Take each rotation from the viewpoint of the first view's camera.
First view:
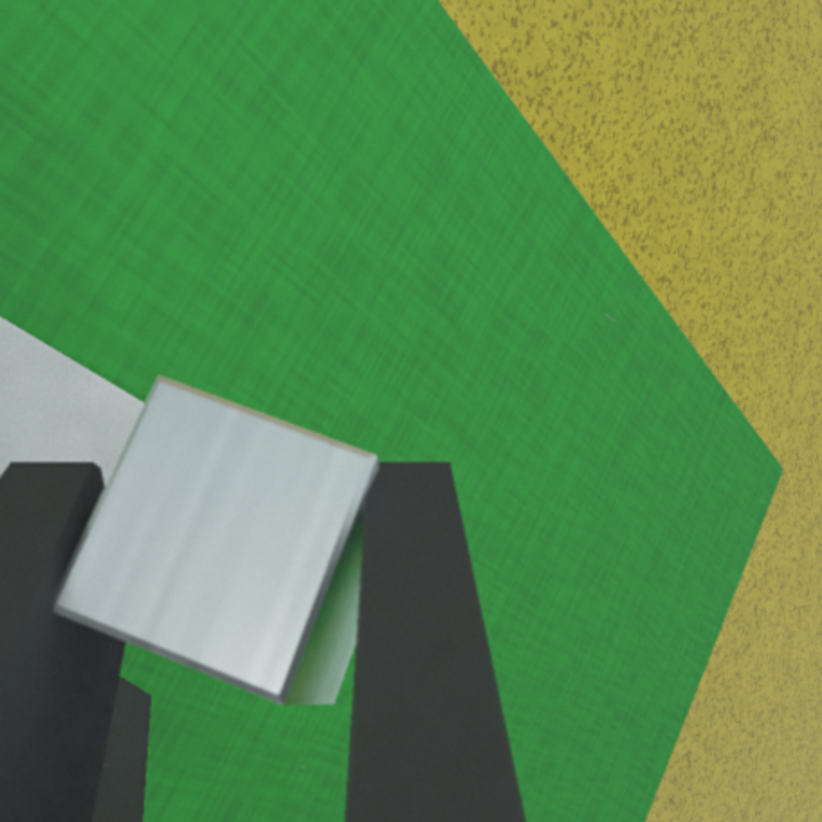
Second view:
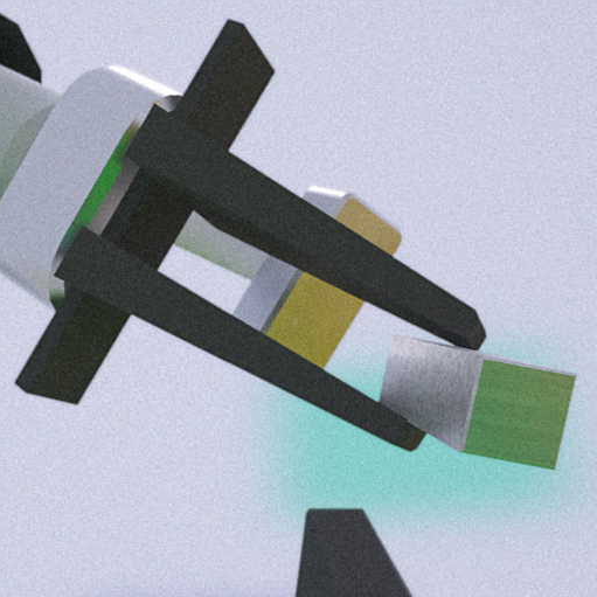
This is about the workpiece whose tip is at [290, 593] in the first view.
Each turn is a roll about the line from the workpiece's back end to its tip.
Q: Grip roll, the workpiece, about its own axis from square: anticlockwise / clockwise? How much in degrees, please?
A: 20 deg clockwise
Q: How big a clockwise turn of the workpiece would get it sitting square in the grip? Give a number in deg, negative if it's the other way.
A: -20
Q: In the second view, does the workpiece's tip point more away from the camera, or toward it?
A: toward
